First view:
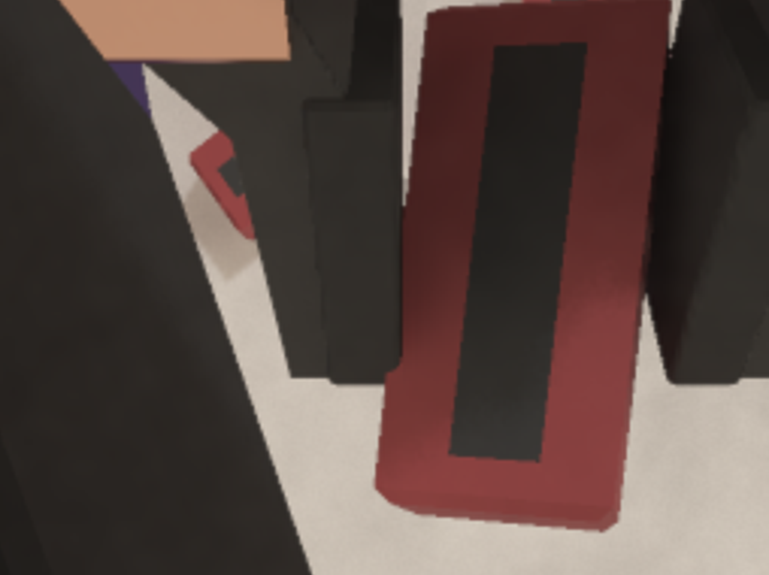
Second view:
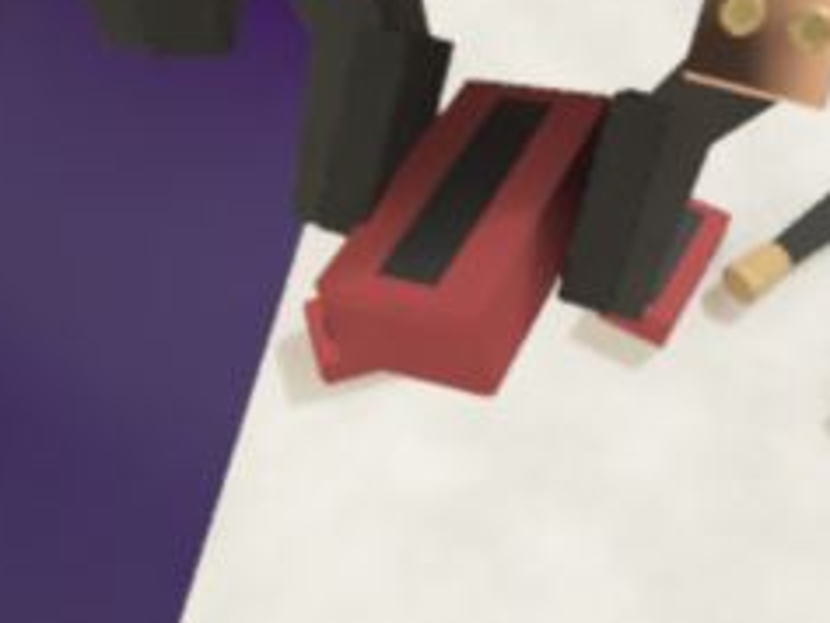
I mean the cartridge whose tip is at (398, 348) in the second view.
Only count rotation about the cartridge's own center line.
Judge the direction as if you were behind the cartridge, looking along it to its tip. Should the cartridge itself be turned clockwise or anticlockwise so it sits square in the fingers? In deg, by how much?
15 degrees anticlockwise
